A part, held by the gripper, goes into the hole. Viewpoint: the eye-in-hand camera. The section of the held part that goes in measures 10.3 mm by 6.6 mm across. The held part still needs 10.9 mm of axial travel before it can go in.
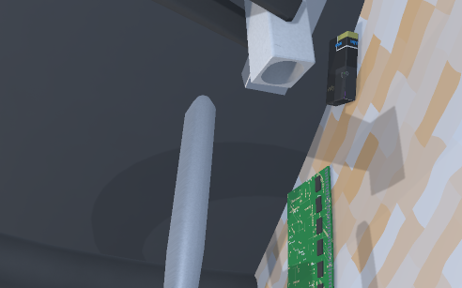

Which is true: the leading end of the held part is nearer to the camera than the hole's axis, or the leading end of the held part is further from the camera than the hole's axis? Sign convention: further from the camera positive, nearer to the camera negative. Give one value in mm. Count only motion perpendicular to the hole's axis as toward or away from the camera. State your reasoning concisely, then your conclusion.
Leading end at (201, 102), hole at (282, 73)
Gap along the axis ≈ 10.9 mm
Pushed straight in, it lands at (200, 68)
Its miss has a component of 9.2 px nearer to the camera
Scale that way ≈ 1.6 px/mm
Offset = 9.2 / 1.6 = 5.7 mm
Final answer: -5.7
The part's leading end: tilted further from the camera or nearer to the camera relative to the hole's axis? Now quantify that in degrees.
20 degrees further
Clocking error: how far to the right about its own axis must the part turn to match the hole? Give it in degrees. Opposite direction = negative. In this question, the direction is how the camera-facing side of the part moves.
-15
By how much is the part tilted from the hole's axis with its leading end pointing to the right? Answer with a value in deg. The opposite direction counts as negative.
3
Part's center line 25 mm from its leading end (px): (193, 174)
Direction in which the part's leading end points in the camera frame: [0.13, -0.76, 0.64]
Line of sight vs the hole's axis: 62 degrees
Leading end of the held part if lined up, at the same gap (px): (285, 106)
